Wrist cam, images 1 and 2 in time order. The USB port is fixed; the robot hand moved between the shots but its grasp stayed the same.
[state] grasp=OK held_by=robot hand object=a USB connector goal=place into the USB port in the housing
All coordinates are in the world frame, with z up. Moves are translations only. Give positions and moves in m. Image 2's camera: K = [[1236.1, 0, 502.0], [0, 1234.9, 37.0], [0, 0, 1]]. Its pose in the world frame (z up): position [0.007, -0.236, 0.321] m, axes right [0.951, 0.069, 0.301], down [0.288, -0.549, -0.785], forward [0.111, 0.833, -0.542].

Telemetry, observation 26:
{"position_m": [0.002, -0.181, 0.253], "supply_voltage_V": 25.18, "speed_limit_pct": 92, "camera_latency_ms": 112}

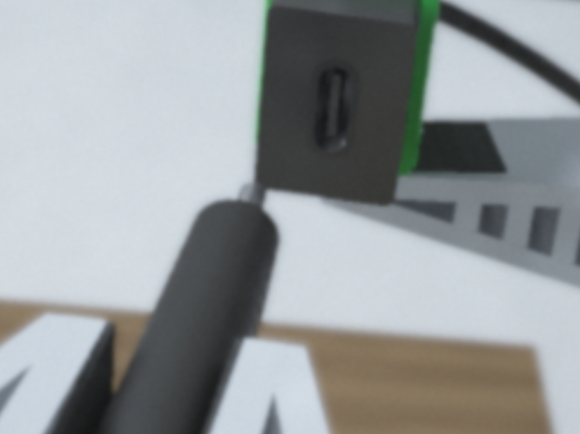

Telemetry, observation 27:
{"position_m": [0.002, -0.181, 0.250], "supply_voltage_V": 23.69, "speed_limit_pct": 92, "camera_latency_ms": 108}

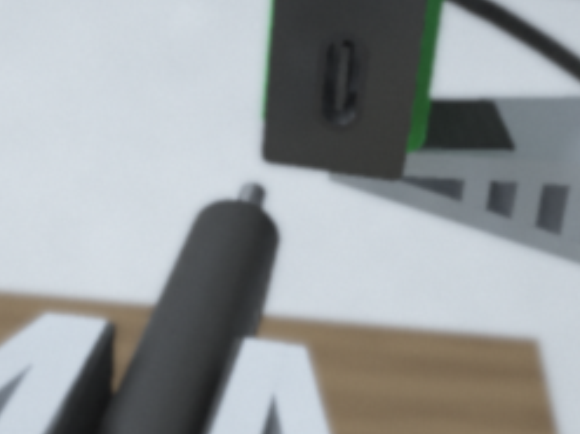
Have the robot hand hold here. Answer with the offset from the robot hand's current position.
[0.000, 0.000, 0.000]
